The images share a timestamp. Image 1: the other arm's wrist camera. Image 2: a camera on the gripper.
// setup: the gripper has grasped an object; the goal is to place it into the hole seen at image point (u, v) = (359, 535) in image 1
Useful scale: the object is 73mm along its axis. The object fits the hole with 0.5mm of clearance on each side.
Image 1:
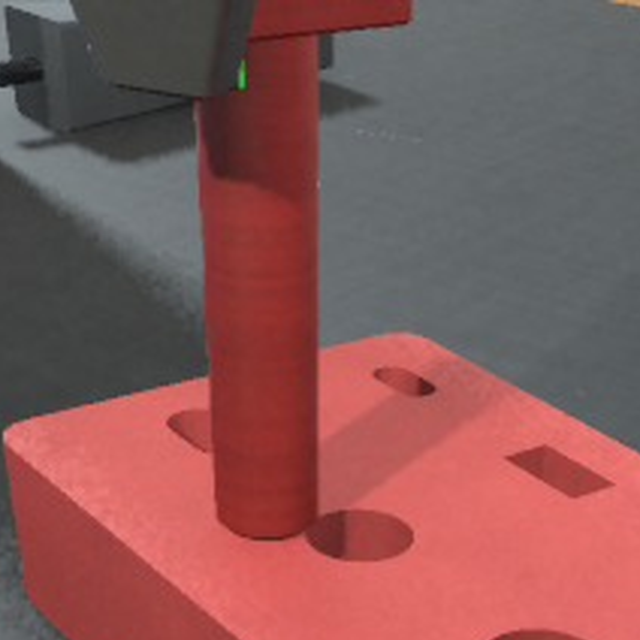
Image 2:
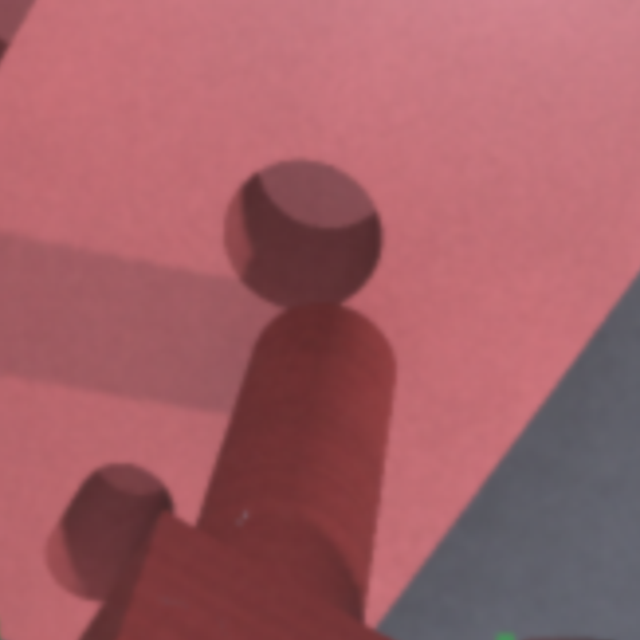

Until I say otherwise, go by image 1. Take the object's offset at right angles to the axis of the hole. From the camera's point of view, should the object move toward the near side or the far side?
Toward the near side.
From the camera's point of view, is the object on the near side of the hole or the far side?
The far side.
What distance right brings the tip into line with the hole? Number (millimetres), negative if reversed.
11.9
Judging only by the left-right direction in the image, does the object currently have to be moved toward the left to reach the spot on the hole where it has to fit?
No
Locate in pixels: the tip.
[267, 520]
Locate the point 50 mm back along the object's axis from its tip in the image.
[256, 84]
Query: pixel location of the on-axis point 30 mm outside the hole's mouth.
[365, 294]
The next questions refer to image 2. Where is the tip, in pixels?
[324, 366]
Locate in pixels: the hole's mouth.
[302, 236]
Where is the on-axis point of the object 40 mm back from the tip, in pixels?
[271, 597]
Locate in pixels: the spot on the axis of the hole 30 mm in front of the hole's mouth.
[258, 376]
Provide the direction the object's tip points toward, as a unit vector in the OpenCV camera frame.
[-0.02, -0.29, 0.96]
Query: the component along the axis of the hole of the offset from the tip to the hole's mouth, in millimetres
0.1 mm
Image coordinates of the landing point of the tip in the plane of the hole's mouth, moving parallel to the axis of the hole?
[324, 365]
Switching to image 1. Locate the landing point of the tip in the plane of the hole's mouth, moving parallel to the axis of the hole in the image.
[267, 521]
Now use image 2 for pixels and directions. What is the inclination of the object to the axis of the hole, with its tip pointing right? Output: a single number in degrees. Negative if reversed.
0
